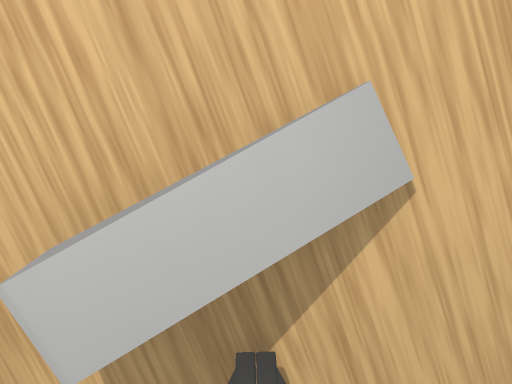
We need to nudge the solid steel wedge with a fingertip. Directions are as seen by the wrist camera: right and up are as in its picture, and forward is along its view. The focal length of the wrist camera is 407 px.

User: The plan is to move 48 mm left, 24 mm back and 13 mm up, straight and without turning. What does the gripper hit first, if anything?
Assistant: The solid steel wedge
